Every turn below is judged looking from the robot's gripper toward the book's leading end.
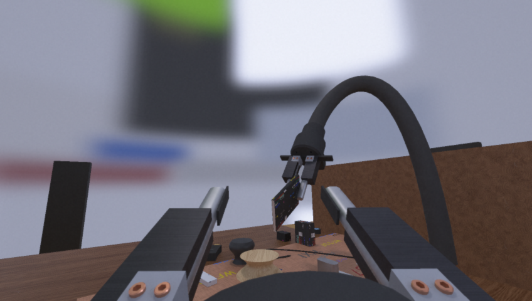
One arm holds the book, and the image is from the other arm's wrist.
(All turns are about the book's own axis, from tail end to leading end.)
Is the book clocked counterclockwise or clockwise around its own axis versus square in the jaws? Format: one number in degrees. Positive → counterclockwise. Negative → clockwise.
12.5

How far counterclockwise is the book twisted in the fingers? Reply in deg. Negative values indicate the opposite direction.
12.5
